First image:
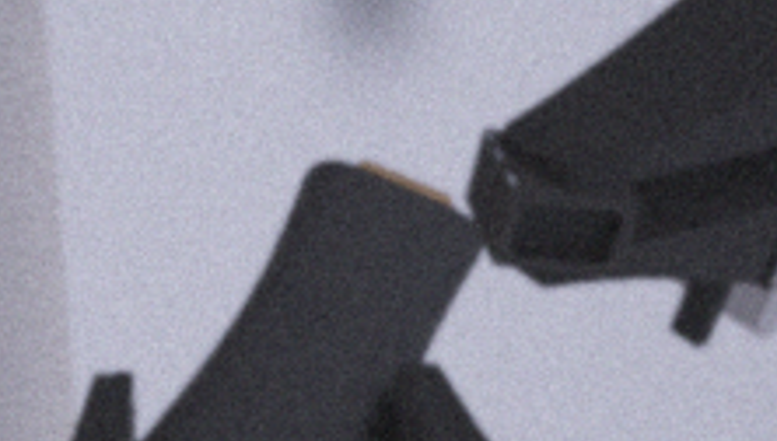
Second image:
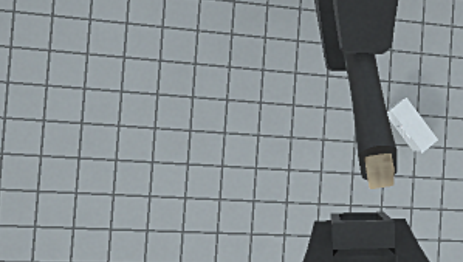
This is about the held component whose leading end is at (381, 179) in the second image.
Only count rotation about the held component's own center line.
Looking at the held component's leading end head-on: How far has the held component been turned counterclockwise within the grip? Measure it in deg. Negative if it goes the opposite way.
+13
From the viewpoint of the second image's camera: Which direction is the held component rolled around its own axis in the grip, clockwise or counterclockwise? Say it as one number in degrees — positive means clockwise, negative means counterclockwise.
-13
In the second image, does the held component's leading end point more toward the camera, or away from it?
Toward
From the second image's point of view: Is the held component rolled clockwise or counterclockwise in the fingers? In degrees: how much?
Counterclockwise, 13°
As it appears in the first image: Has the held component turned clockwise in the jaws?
Yes
